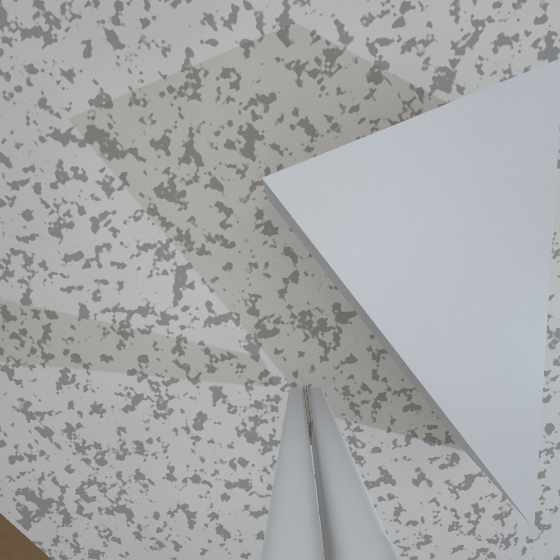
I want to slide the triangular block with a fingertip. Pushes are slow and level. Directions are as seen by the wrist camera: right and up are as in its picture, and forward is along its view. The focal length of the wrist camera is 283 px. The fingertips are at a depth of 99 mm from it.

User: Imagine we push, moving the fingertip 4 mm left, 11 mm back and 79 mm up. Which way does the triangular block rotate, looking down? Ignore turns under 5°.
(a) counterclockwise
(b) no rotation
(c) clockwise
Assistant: c

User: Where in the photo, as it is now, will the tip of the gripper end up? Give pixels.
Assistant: (294, 158)
